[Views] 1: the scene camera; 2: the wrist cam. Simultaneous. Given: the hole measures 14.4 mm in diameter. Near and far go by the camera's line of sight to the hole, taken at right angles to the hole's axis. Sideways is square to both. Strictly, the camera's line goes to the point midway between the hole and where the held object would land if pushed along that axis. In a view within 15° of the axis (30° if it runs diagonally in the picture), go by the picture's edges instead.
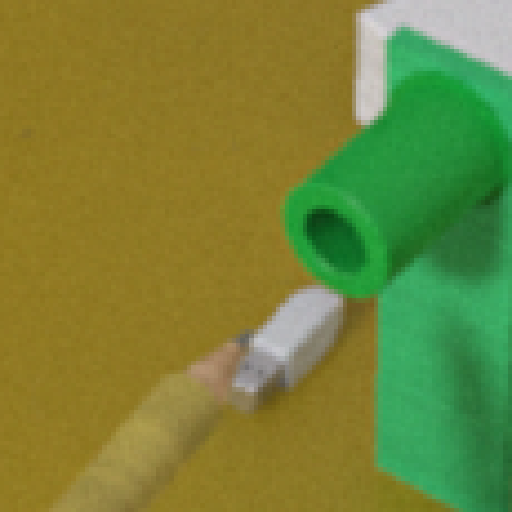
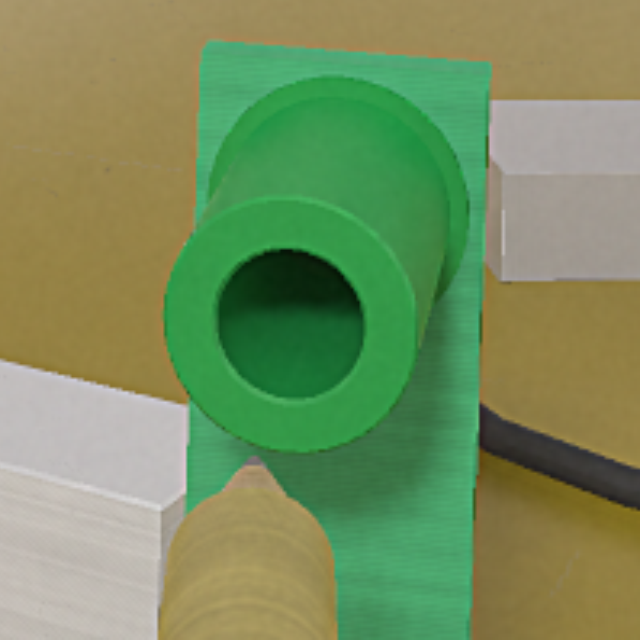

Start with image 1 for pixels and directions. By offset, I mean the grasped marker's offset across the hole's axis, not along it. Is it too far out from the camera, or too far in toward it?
Too far out from the camera, 1 mm.
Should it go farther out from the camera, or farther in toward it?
Farther in toward the camera, 1 mm.
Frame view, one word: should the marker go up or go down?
up
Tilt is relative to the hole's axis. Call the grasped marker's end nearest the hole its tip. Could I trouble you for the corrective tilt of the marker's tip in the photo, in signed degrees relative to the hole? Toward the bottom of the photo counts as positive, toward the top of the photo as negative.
+6°
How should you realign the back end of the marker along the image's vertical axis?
Tilt it up
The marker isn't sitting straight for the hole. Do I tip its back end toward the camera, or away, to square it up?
Away
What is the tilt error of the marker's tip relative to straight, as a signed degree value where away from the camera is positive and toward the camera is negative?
+6°
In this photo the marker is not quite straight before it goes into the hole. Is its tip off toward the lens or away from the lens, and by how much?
Away from the lens, 6°
